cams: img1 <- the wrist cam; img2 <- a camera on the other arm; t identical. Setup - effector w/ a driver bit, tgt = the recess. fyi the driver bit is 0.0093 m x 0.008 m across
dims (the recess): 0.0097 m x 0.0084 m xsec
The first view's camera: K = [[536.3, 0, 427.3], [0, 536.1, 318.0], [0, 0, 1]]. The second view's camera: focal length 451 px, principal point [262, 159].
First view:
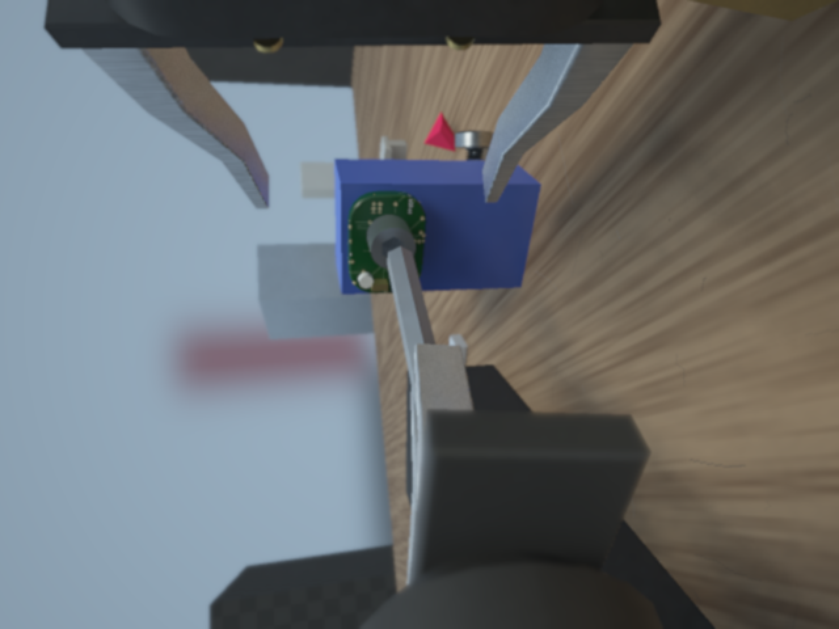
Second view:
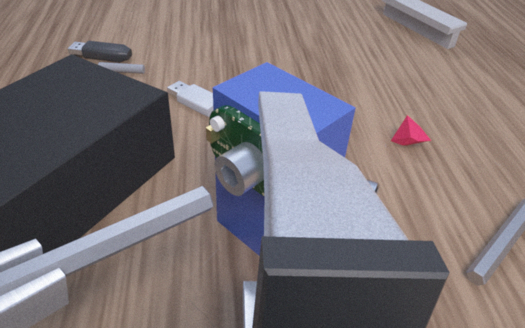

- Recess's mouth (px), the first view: [393, 248]
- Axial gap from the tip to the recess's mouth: 13.1 mm
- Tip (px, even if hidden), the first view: [399, 256]
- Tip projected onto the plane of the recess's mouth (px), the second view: [235, 180]

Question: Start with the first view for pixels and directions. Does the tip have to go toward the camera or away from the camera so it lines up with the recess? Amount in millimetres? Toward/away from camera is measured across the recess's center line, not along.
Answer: 3.0 mm away

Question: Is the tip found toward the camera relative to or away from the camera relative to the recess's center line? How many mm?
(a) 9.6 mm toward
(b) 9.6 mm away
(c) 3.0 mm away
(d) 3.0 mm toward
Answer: d
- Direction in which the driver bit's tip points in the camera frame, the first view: [-0.17, -0.66, 0.73]
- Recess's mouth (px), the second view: [229, 176]
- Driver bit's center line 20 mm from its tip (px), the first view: [407, 293]
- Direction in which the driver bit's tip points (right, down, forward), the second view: [0.80, -0.34, 0.49]
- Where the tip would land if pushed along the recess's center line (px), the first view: [393, 240]

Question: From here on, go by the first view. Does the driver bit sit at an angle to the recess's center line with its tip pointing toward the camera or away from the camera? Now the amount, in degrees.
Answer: 8° toward

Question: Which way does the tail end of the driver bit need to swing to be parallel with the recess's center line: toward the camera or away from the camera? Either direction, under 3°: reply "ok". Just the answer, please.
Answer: Toward

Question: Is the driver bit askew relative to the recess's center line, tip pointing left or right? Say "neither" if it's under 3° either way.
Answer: Right

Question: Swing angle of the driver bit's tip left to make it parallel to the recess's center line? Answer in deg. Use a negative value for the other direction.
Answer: 5
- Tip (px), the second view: [207, 197]
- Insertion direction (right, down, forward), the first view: [-0.21, -0.54, 0.82]

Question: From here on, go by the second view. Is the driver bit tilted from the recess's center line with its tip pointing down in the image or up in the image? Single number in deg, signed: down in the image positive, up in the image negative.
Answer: 8
